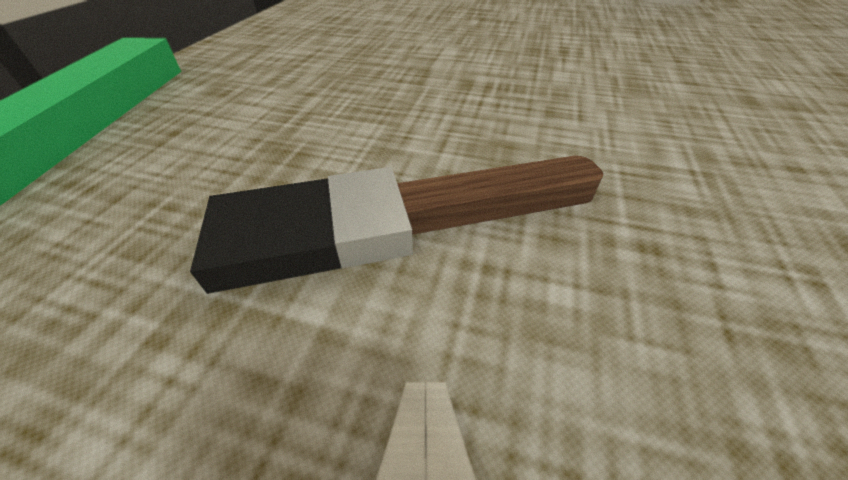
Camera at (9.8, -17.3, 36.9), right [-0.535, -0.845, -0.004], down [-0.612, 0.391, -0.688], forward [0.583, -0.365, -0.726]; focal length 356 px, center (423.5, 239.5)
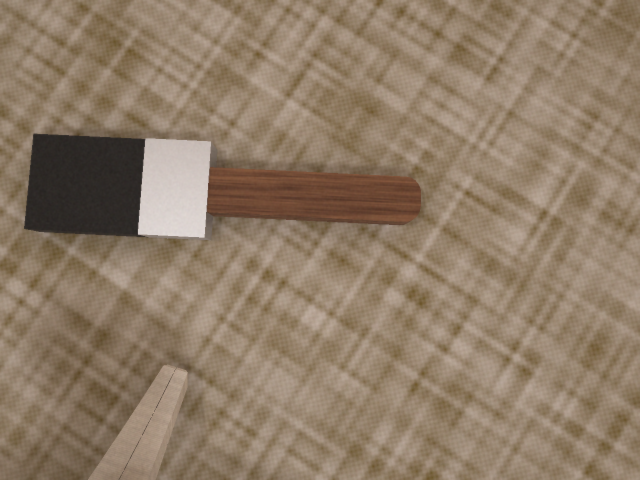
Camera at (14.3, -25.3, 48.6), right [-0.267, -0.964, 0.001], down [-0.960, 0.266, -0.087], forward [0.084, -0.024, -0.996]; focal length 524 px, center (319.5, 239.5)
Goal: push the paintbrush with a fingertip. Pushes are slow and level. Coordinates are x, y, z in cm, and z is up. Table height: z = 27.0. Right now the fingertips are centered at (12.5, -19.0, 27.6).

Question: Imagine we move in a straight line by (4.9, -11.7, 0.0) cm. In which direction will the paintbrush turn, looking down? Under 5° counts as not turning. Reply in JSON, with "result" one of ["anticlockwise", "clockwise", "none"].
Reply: {"result": "anticlockwise"}

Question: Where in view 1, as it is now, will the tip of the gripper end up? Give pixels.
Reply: (586, 163)

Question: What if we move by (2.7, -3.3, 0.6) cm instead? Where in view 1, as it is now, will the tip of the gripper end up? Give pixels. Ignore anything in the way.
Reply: (467, 263)

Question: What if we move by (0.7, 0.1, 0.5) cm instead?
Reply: (408, 374)

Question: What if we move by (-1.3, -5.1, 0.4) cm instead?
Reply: (608, 336)
